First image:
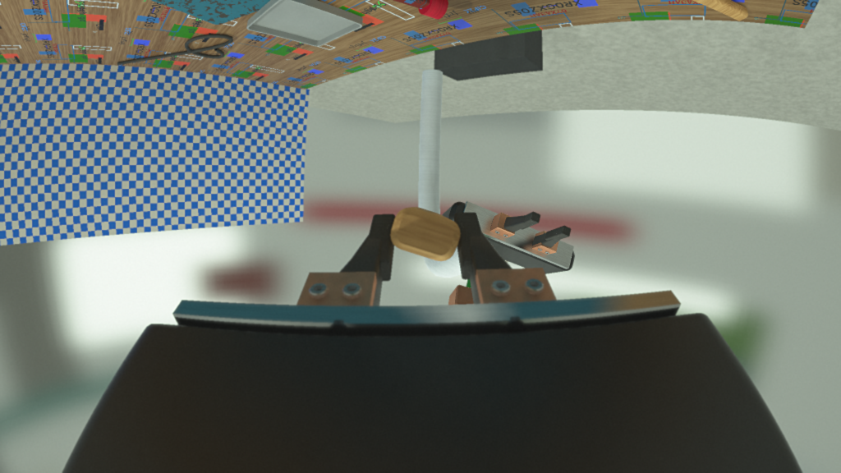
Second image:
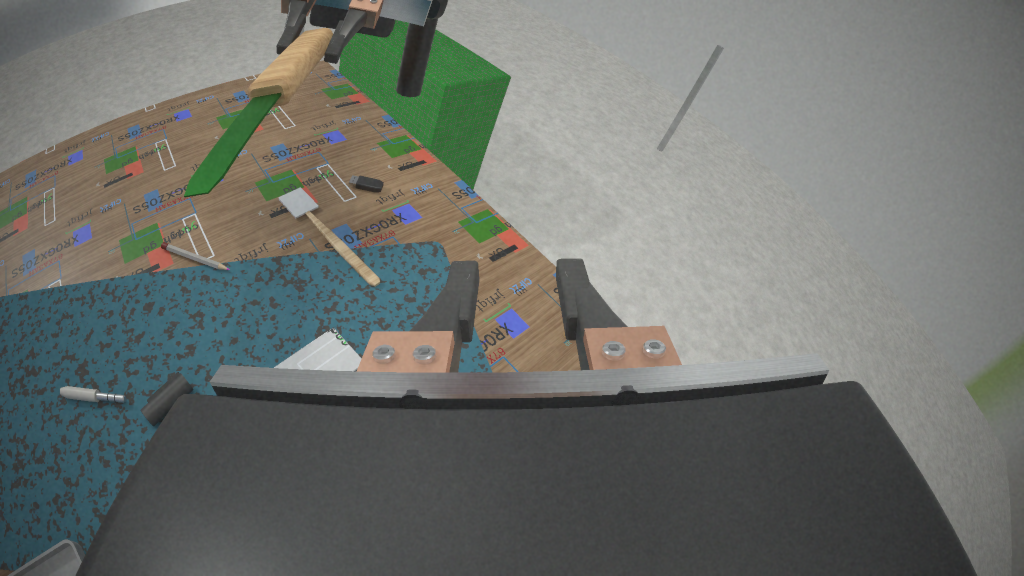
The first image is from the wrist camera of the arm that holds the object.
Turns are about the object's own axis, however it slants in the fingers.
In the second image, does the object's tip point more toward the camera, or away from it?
toward
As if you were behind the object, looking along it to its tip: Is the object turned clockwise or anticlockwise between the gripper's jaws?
clockwise
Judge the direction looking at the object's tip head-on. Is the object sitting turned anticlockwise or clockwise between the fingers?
anticlockwise
